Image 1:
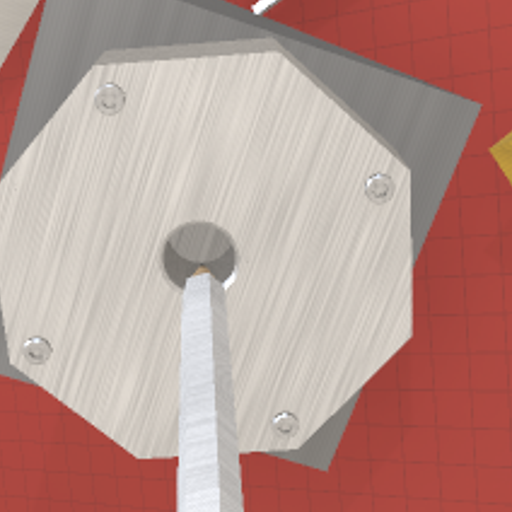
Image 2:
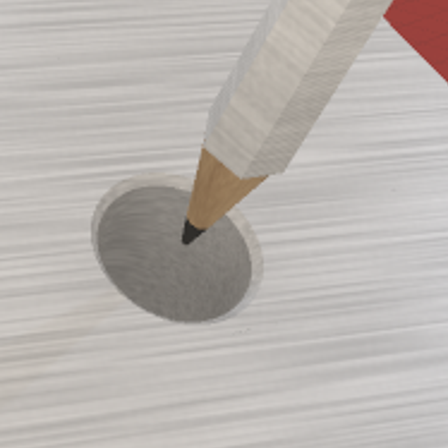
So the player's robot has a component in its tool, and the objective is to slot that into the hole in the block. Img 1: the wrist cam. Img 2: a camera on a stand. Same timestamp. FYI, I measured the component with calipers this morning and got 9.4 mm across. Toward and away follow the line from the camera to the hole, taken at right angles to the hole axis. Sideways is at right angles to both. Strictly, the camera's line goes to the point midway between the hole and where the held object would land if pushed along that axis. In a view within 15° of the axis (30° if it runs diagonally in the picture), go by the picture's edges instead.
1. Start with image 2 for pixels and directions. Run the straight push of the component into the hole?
Yes. It's lined up and straight, so guide it straight in.

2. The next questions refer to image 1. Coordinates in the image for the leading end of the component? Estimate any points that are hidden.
(202, 266)

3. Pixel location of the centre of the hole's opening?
(199, 260)

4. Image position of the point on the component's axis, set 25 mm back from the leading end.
(203, 304)

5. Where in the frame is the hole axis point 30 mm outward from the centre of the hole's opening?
(196, 305)

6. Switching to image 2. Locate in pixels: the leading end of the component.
(185, 241)

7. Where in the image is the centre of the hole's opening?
(177, 246)

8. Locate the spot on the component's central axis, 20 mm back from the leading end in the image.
(254, 126)

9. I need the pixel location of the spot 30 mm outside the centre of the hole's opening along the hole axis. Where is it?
(279, 65)

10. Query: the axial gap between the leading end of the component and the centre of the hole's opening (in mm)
2.5

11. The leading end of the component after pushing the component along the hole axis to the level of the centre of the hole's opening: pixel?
(177, 255)

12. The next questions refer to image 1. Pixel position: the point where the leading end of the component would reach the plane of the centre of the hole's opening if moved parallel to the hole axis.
(202, 262)
